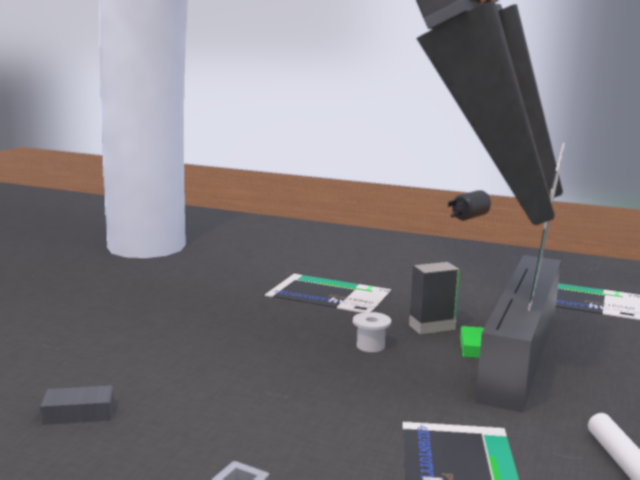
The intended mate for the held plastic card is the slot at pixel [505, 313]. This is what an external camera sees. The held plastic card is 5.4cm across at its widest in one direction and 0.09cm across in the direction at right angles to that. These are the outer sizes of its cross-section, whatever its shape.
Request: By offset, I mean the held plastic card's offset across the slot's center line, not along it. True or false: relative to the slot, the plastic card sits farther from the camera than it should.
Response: True
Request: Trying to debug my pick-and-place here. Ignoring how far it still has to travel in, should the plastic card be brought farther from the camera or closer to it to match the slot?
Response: Closer
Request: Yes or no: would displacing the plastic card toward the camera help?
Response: Yes
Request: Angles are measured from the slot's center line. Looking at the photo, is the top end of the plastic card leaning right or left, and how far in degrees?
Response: Right, 3.2°
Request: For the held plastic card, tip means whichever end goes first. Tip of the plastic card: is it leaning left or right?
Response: Left.
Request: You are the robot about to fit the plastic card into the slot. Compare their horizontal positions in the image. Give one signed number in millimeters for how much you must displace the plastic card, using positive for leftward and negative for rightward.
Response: +16 mm
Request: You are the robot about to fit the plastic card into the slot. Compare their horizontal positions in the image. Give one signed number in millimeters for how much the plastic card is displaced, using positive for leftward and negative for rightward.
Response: -16 mm
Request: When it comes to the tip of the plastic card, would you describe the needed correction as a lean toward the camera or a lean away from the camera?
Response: Toward
